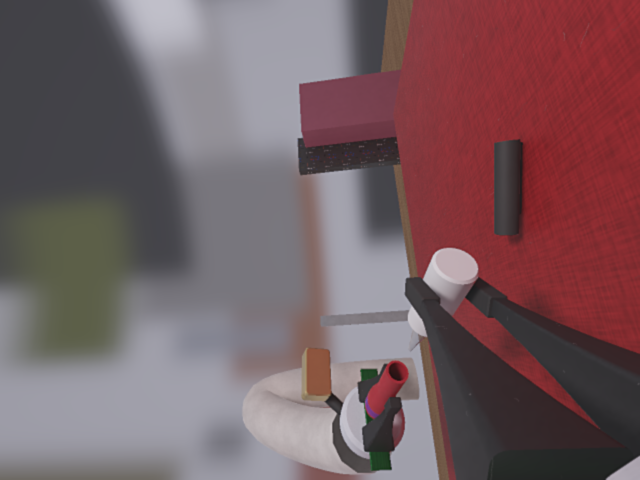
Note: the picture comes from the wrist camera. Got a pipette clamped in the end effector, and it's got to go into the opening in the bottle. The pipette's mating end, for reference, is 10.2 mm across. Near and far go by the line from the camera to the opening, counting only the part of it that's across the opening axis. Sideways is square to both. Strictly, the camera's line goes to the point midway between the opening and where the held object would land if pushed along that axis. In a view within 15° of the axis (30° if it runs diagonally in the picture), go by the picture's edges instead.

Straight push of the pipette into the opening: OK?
Yes. It's lined up and straight, so push it straight in.
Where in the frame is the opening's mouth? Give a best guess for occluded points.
(397, 371)
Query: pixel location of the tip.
(410, 349)
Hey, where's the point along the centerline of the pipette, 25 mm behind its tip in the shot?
(420, 330)
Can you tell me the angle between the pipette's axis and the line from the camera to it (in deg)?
27
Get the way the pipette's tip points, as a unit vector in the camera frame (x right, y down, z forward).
[0.00, 0.67, 0.74]
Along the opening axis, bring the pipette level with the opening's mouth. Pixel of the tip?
(397, 371)
